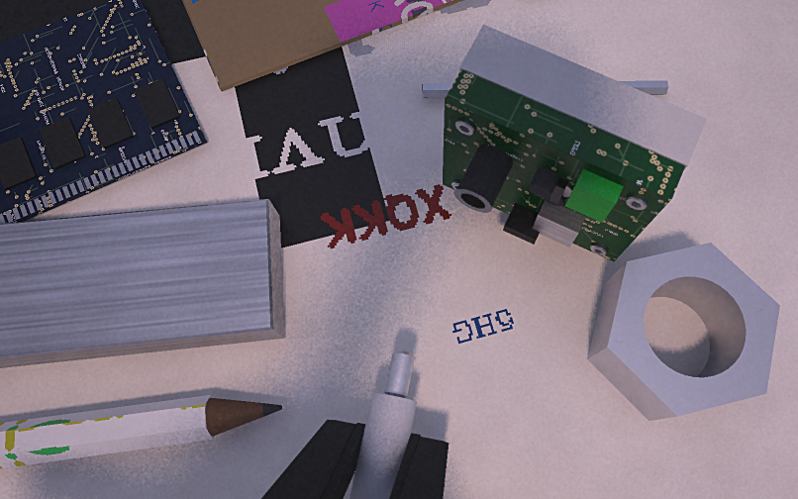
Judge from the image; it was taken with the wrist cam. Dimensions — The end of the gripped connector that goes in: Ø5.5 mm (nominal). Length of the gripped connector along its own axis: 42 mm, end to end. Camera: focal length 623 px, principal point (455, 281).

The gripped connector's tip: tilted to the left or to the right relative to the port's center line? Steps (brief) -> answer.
Tip at (404, 352)
30 mm back along its center line: (377, 481)
If it were straight, that would be at (345, 470)
The difference has a component of 33.3 px to the right
At about 4.39 px/mm, that's 33.3 / 4.39 = 7.6 mm
Its rear end leans asin(7.6 / 30) = 15° that way, so its tip points to the left
=> Left

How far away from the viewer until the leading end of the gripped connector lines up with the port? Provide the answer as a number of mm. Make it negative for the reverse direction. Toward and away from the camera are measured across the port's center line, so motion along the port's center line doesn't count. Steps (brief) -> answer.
Tip at (404, 352), port at (472, 200)
Gap along the axis ≈ 34.2 mm
Pushed straight in, it lands at (464, 231)
Its miss has a component of 31.0 px away from the viewer
Scale that way ≈ 1.49 px/mm
Offset = 31.0 / 1.49 = 20.8 mm
=> -20.8

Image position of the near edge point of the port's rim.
(475, 196)

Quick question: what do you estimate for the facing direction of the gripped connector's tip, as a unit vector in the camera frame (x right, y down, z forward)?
[0.18, -0.95, 0.27]

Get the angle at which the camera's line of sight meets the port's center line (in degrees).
68°
